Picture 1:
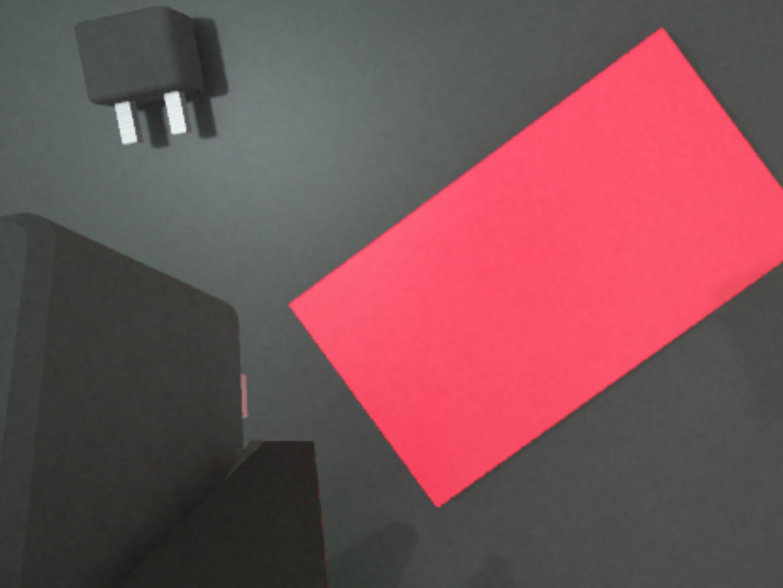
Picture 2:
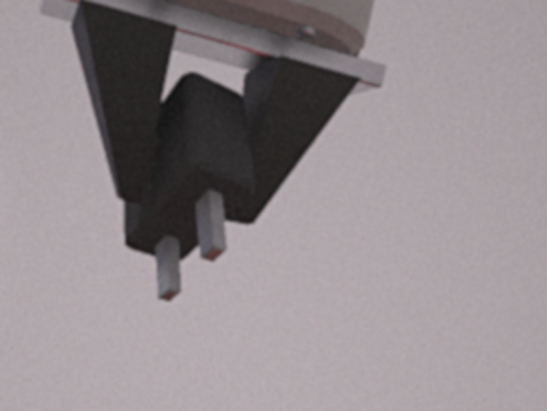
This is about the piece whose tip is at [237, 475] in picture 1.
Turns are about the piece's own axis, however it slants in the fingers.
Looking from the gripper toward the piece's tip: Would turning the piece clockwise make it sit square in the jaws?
yes

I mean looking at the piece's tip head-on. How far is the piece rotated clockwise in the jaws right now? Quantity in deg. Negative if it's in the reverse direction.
14

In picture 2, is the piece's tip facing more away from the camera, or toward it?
toward
